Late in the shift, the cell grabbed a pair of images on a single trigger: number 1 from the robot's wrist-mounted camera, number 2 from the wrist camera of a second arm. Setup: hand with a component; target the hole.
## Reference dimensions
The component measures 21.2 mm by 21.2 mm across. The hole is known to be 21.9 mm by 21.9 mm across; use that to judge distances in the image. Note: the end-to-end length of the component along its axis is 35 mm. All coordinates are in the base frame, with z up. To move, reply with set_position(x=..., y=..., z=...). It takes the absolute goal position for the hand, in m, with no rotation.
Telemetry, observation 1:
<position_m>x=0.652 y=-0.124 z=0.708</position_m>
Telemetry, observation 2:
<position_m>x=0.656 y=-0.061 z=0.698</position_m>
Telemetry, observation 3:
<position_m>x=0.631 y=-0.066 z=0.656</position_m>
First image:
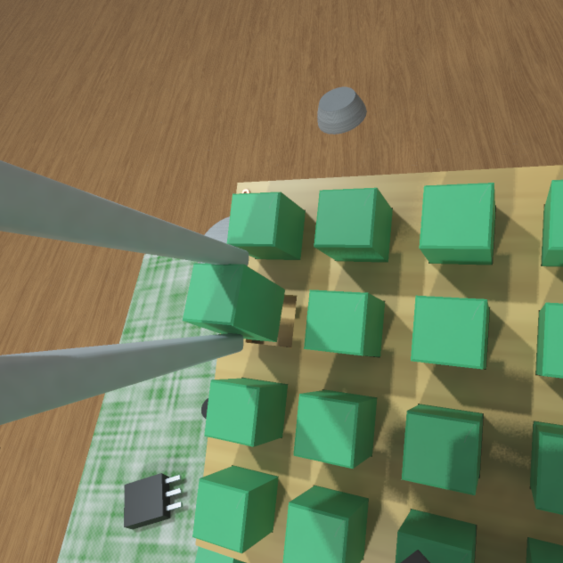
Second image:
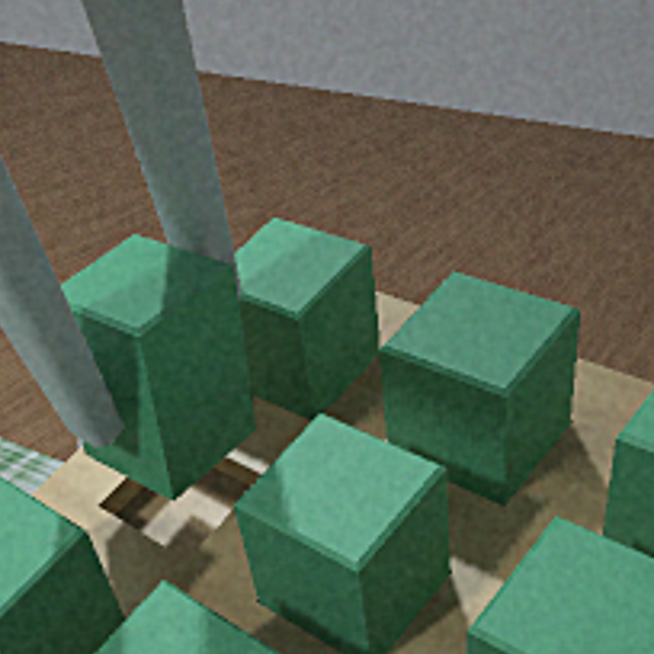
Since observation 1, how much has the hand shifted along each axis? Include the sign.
x=-0.021 y=0.058 z=-0.052
